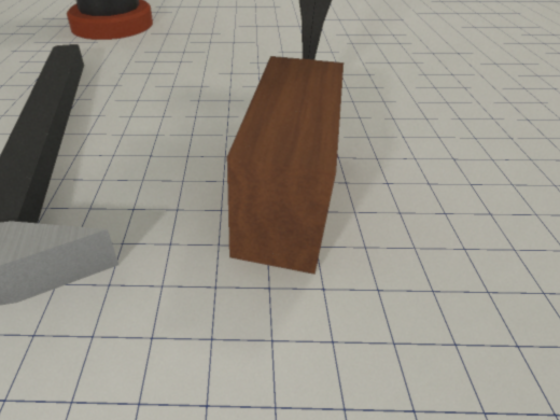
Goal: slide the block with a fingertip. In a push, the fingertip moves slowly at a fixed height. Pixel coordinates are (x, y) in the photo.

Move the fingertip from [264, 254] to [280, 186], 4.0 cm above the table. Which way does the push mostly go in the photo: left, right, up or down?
up

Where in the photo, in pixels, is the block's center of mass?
[290, 153]

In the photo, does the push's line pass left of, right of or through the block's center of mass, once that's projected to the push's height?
Through it

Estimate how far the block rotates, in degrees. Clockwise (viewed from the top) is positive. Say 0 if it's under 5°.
0
